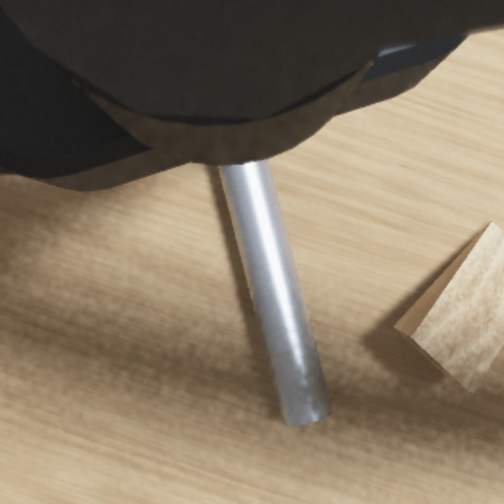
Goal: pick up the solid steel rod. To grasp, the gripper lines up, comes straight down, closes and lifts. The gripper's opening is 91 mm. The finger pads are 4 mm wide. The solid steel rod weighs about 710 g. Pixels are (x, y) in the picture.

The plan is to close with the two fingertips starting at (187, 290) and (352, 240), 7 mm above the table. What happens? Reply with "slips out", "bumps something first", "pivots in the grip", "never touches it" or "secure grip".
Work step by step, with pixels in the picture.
Way in: clear.
The fingers overlap it by 20 mm from their tips.
Width at the pads: 26 mm
Once gripped, the pads press on it head-on.
Weight: about 710 g
Center of mass: (269, 265), 1 mm horizontally from the middle of where it's gripped
The pads can hold that.
Answer: secure grip
